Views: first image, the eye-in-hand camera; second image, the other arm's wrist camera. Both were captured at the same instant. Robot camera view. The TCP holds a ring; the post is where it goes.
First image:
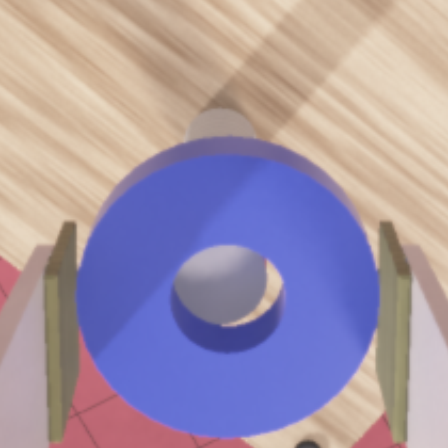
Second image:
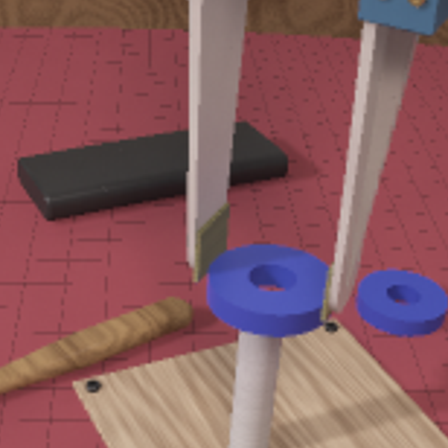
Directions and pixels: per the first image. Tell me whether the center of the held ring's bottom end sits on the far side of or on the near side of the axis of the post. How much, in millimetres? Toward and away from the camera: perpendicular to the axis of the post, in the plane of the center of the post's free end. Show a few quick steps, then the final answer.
The first image: leading end at (227,274), post at (217,278)
The second image: leading end at (270,299), post at (264,302)
Let g be the gap along the axis, d the offset away from the first image's camera, and s the offset to the right in the first image
s ≈ 1.3 mm
In the first image it looks -0.6 mm out along the axis: 0.41 g + 0.91 d - 0.01 s = -0.6
In the second image it looks 0.9 mm out along the axis: 0.83 g - 0.53 d - 0.18 s = 0.9
Solving: g = 0.7 mm, d = -1.0 mm
So: near side, 1.0 mm
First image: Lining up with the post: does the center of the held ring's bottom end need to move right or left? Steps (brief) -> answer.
Leading end at (227,274), post at (217,278)
Gap along the axis ≈ 0.7 mm
Pushed straight on, it lands at (227,271)
Its miss has a component of 10.1 px right
Scale that way ≈ 7.85 px/mm
Offset = 10.1 / 7.85 = 1.3 mm
So: left
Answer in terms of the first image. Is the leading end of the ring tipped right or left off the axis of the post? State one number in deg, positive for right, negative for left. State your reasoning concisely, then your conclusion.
Leading end at (227,274)
10 mm back along its center line: (227,308)
If it were straight, that would be at (227,308)
The difference has a component of 0.0 px left
At about 8.45 px/mm, that's 0.0 / 8.45 = 0.0 mm
Its tail end leans asin(0.0 / 10) = 0° that way
So: 0
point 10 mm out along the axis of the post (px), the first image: (217,313)
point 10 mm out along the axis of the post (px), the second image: (267,272)
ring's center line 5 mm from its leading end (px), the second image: (271,285)
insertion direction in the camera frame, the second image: [-0.07, 0.77, 0.63]
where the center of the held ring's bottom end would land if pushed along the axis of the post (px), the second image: (270,301)
